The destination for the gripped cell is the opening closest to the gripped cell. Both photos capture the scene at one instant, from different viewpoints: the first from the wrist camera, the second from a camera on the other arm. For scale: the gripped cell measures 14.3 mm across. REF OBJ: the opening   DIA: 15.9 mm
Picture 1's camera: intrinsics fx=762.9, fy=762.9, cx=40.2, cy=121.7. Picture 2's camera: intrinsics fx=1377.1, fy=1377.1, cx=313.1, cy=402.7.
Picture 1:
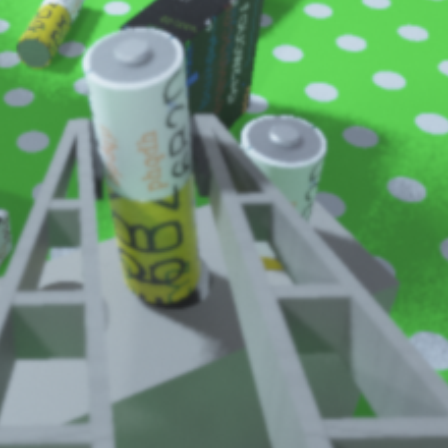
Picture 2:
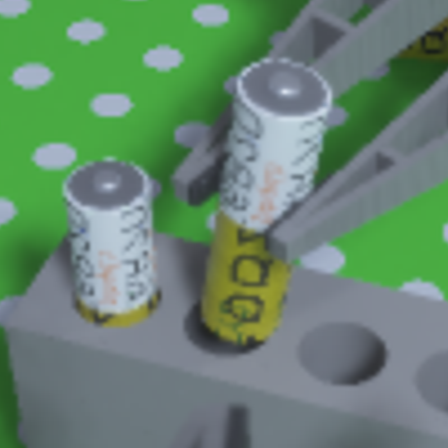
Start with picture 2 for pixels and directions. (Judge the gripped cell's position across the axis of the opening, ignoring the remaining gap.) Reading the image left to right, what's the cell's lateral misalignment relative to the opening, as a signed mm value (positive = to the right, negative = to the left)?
+2.4 mm

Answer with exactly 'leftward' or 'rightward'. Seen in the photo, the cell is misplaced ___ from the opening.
rightward

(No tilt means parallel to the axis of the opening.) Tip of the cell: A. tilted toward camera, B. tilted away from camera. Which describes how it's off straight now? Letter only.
B

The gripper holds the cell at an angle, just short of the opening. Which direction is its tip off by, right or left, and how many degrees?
Left, 7 degrees

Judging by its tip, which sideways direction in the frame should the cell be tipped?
Right
